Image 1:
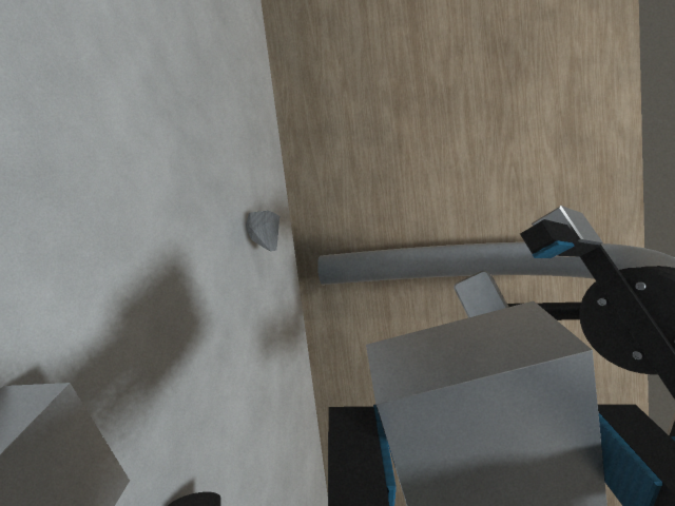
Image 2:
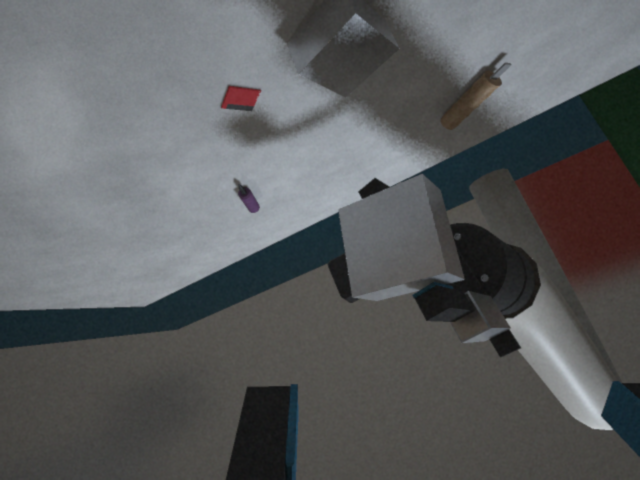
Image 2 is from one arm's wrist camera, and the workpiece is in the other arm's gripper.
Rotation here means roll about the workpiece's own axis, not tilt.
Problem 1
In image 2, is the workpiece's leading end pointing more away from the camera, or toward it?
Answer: Toward
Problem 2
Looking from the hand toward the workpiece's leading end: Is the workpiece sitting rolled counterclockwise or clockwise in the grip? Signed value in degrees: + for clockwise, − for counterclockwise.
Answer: -17
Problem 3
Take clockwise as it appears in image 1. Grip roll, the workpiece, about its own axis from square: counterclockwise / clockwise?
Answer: Counterclockwise
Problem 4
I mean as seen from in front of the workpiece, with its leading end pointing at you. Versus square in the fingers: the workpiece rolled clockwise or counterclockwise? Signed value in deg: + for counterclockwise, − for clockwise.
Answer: -17
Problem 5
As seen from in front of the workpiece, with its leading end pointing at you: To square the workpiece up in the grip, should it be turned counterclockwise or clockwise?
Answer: Counterclockwise
